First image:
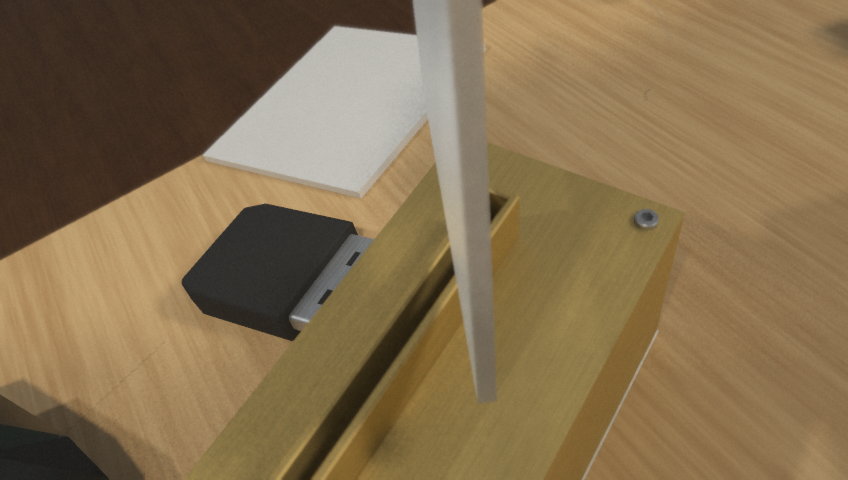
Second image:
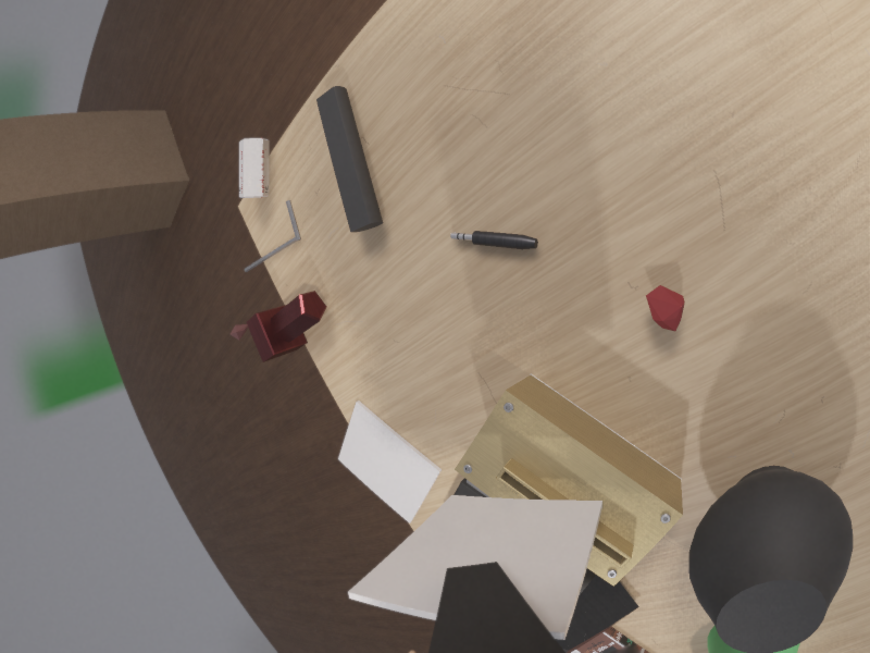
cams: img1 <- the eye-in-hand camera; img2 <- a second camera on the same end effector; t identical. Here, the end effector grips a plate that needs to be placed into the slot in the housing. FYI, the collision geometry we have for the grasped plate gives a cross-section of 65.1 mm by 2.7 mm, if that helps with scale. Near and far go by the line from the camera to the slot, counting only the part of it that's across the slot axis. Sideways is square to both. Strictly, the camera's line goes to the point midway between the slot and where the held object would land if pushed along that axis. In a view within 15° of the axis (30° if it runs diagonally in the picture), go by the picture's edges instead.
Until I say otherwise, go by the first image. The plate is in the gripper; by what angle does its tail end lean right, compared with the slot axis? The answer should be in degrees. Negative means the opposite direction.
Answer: -1

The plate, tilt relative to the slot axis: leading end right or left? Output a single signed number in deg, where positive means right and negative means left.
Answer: +1

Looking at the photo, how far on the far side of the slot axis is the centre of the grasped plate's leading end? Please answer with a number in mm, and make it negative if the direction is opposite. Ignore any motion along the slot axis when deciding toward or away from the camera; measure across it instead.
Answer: +15

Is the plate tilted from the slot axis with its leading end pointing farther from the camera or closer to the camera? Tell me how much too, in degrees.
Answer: Farther, 2°

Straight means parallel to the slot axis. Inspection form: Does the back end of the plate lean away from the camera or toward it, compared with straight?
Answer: The back end leans 2° toward the camera.

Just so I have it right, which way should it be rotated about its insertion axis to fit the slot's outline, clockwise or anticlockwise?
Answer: Clockwise
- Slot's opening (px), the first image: (399, 331)
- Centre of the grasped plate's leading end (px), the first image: (454, 224)
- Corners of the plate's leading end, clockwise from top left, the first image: (423, 91), (437, 89), (496, 400), (477, 403)
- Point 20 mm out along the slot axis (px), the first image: (387, 250)
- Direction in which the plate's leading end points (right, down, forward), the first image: [0.08, 0.61, 0.79]
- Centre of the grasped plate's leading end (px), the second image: (524, 501)
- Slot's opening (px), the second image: (563, 520)
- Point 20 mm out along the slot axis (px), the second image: (551, 543)
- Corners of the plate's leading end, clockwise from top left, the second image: (452, 494), (602, 500), (602, 506), (453, 500)
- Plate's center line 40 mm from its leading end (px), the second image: (491, 552)
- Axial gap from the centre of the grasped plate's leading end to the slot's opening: 6 mm
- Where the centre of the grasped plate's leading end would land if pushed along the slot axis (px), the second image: (528, 495)
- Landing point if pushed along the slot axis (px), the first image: (456, 249)
